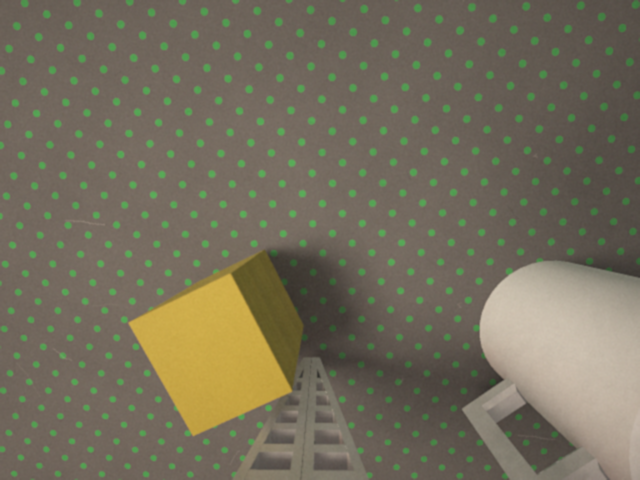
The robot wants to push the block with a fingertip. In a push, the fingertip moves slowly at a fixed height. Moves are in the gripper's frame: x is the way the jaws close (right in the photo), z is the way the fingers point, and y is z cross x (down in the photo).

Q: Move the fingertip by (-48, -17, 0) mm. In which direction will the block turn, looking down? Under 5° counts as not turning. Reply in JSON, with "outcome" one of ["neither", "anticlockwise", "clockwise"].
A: {"outcome": "clockwise"}

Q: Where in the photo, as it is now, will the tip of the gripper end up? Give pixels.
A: (223, 336)
